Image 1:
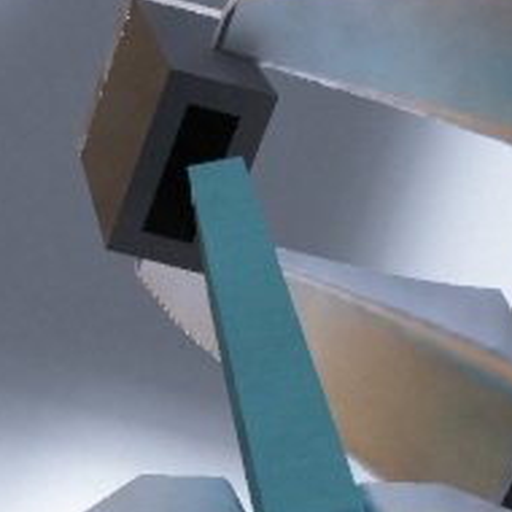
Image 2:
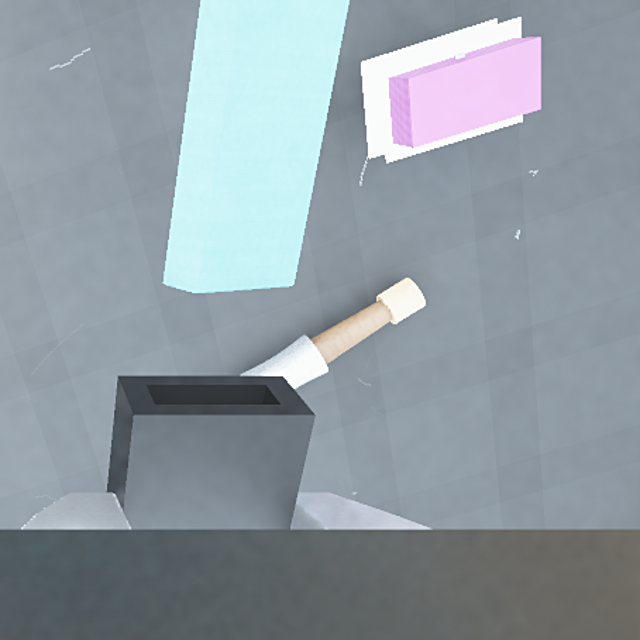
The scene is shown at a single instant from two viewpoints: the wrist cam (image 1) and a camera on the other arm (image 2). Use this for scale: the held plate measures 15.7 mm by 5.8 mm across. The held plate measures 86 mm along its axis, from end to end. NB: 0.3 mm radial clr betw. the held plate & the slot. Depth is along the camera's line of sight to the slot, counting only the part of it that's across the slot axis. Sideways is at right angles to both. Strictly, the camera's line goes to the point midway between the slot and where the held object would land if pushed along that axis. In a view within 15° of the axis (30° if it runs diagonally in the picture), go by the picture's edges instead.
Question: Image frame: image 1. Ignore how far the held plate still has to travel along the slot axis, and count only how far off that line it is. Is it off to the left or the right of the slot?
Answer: right

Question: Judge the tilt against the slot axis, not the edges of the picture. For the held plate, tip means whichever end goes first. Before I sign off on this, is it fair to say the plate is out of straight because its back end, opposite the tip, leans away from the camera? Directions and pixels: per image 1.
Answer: No

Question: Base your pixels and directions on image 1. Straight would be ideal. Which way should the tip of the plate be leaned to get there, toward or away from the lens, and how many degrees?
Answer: Toward the lens, 6°

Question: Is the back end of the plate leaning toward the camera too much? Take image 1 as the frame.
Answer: Yes

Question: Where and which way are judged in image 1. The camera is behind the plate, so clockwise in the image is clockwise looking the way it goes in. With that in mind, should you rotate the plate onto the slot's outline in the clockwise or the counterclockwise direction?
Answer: Rotate it in the clockwise direction.

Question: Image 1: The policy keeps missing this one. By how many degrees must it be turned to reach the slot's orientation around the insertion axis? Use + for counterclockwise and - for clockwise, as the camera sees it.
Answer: -28°

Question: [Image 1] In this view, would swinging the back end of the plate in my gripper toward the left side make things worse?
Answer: Yes

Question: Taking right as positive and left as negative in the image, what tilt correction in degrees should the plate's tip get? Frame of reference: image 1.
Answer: -3°

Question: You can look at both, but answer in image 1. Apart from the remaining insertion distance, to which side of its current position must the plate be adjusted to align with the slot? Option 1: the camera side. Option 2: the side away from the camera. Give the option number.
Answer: 1
